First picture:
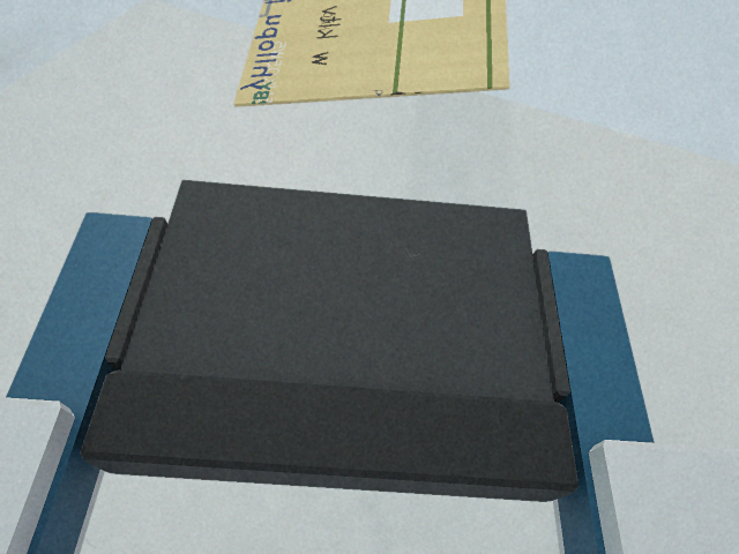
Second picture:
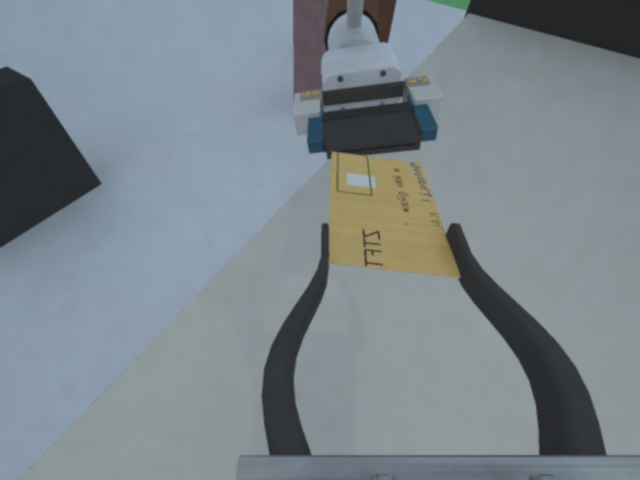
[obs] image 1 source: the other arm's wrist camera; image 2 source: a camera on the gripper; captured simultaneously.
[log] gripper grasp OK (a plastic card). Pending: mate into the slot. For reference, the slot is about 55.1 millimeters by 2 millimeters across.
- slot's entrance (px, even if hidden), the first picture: (355, 209)
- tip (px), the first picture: (364, 97)
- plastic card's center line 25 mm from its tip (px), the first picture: (375, 12)
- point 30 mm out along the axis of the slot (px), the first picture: (364, 100)
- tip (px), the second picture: (376, 158)
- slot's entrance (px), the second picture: (372, 149)
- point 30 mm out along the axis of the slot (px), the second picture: (378, 178)
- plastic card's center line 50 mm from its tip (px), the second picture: (385, 212)
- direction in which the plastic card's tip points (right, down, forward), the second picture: [0.05, -0.71, 0.70]
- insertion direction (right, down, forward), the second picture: [0.00, -0.76, 0.65]
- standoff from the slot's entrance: 21 mm
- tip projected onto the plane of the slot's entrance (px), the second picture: (372, 138)
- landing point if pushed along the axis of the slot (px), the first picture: (357, 180)
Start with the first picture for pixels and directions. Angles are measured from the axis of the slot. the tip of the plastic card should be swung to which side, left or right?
right
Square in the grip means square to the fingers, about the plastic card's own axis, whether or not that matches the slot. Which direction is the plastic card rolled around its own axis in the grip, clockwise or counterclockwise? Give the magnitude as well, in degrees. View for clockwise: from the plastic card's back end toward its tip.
clockwise, 7°
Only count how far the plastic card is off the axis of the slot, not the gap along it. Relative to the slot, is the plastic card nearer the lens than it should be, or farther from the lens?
Nearer
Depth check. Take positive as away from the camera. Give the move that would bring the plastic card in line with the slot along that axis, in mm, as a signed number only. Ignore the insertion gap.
+8
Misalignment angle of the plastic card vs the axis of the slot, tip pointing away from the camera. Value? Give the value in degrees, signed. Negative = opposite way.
5
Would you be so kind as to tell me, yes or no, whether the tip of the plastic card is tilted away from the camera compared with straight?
Yes
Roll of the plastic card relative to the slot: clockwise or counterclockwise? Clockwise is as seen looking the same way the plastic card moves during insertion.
clockwise
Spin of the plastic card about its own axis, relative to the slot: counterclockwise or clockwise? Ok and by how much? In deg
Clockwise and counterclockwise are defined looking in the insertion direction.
clockwise, 14°
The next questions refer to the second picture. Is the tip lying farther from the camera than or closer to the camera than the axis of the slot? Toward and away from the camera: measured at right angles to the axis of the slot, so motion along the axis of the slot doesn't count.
closer
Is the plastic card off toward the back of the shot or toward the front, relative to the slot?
Toward the front
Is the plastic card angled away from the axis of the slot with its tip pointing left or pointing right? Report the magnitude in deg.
right, 1°
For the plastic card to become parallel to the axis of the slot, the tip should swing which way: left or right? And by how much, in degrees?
left, 1°
